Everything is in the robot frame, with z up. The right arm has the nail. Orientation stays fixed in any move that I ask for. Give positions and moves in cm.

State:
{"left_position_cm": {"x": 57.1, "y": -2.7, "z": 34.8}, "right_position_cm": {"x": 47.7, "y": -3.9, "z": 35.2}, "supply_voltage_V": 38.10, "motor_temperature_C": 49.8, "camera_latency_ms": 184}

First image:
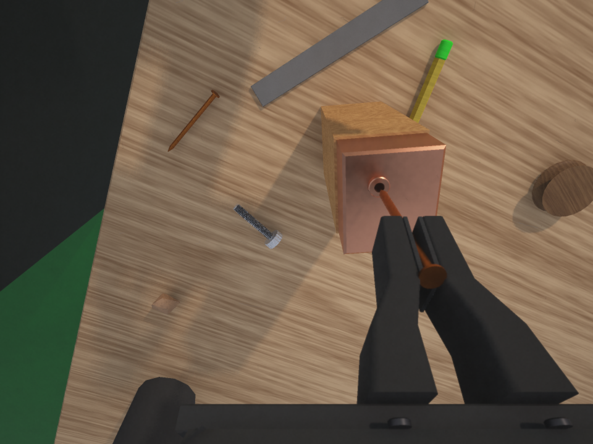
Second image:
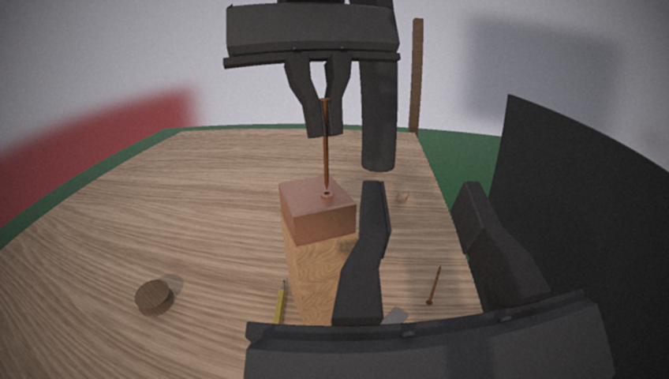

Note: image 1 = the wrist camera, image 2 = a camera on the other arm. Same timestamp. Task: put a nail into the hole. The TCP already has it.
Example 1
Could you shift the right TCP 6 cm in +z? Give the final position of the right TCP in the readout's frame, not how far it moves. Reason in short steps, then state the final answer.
Now at {"x": 47.7, "y": -3.9, "z": 35.2}
Move by {"x": 0.0, "y": 0.0, "z": 6.0}
x: 47.7 + 0.0 = 47.7
y: -3.9 + 0.0 = -3.9
z: 35.2 + 6.0 = 41.2
Answer: {"x": 47.7, "y": -3.9, "z": 41.2}
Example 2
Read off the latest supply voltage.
38.10 V
